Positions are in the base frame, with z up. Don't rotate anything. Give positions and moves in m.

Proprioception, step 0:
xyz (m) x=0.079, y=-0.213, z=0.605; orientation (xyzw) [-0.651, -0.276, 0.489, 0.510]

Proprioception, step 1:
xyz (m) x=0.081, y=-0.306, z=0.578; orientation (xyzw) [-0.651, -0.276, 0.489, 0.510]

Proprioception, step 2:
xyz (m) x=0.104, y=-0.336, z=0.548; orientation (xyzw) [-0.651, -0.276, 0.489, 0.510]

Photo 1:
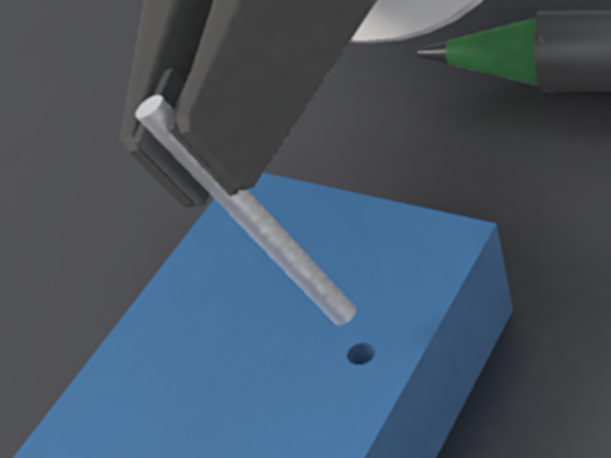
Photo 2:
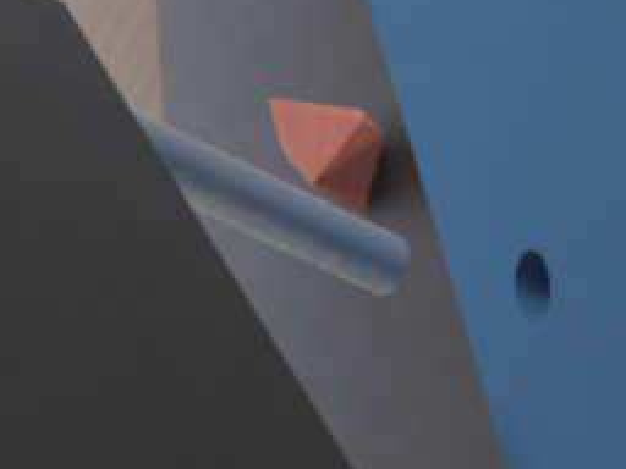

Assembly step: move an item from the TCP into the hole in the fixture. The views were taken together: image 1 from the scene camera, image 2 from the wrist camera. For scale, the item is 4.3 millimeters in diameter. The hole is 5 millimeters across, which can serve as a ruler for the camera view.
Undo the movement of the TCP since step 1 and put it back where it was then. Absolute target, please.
x=0.081, y=-0.306, z=0.578
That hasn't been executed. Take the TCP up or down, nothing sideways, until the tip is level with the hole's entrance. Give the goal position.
x=0.104, y=-0.336, z=0.537
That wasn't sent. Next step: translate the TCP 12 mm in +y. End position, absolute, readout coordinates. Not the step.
x=0.104, y=-0.324, z=0.548
